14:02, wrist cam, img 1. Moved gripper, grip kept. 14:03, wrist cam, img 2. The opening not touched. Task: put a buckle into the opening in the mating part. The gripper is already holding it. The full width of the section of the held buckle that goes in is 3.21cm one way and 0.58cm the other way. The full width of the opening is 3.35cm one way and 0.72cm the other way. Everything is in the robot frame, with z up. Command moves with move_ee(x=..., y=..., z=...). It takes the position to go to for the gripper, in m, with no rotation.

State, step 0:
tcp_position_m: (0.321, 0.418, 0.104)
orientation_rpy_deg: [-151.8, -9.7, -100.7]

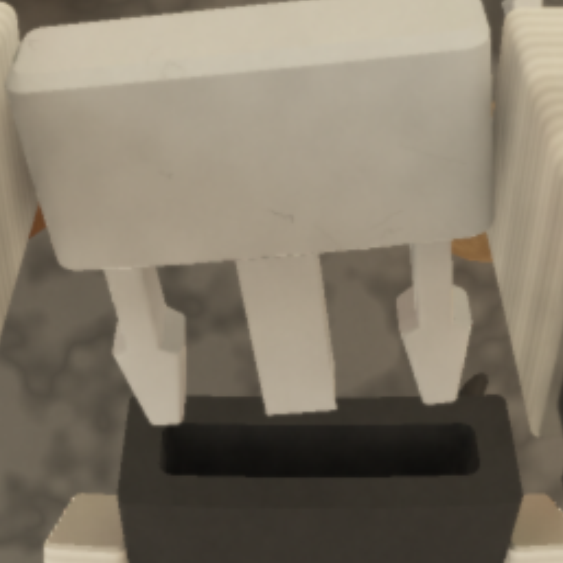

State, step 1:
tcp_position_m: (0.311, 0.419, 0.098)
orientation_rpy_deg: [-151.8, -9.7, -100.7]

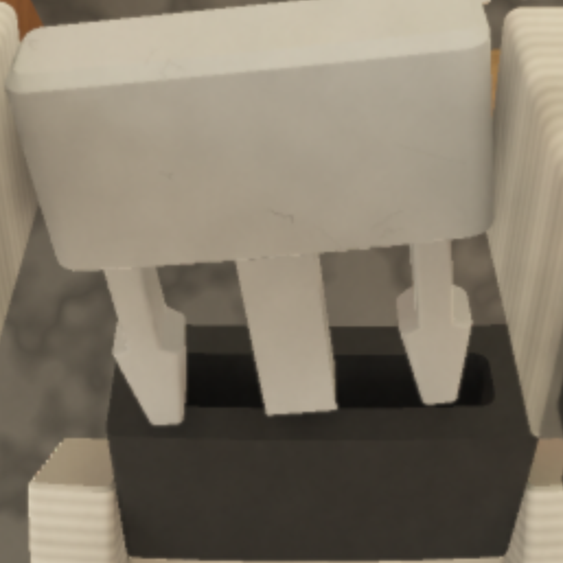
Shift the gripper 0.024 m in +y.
move_ee(x=0.311, y=0.443, z=0.098)
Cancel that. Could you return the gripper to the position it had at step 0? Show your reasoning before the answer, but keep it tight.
Now at (0.311, 0.419, 0.098)
Move by (0.010, -0.001, 0.006)
x: 0.311 + 0.010 = 0.321
y: 0.419 - 0.001 = 0.418
z: 0.098 + 0.006 = 0.104
=> move_ee(x=0.321, y=0.418, z=0.104)
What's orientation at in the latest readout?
[-151.8, -9.7, -100.7]
